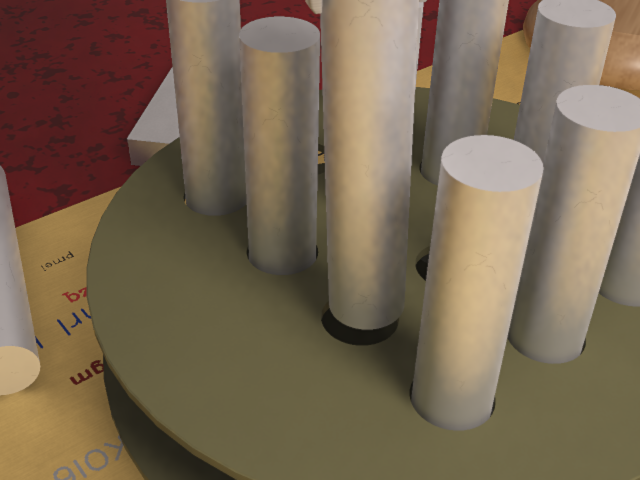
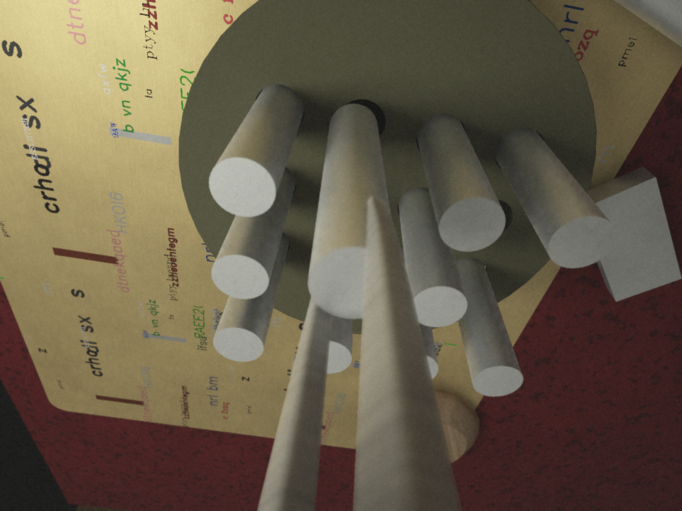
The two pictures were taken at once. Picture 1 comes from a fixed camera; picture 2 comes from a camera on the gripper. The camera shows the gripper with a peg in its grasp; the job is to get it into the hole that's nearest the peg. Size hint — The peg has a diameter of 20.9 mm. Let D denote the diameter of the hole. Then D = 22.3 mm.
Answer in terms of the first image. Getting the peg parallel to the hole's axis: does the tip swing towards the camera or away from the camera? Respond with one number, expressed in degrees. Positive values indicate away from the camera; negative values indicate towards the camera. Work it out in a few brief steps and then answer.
If it were straight, the peg would be seen about 47° from end-on
It's seen about 46° from end-on
Its back end leans 47 - 46 = 1° towards the camera, so its tip points away from the camera
=> -1
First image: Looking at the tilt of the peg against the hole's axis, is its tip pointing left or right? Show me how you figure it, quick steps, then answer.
Tip at [366, 302]
50 mm back along its center line: [368, 152]
If it were straight, that would be at [377, 150]
The difference has a component of 9.1 px left
At about 4.17 px/mm, that's 9.1 / 4.17 = 2.2 mm
Its back end leans asin(2.2 / 50) = 3° that way, so its tip points right
=> Right
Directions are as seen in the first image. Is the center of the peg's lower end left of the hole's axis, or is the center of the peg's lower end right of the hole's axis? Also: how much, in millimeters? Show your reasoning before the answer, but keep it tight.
Tip at [366, 302], hole at [359, 317]
Gap along the axis ≈ 9.0 mm
Pushed straight in, it lands at [365, 325]
Its miss has a component of 5.8 px right
Scale that way ≈ 3.52 px/mm
Offset = 5.8 / 3.52 = 1.6 mm
=> Right, 1.6 mm
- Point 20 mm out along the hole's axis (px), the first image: [363, 264]
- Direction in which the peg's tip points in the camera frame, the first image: [0.03, 0.77, 0.64]
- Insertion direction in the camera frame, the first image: [-0.02, 0.78, 0.63]
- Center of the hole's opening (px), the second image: [361, 124]
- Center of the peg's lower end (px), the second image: [353, 128]
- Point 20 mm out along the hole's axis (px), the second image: [360, 141]
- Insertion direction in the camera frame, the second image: [0.05, -0.60, 0.80]
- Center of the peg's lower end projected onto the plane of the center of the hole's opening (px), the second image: [354, 120]
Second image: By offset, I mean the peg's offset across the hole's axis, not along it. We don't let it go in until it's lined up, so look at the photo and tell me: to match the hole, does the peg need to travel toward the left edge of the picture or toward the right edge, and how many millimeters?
Toward the right edge, 3.2 mm
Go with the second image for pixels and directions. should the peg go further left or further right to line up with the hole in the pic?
further right
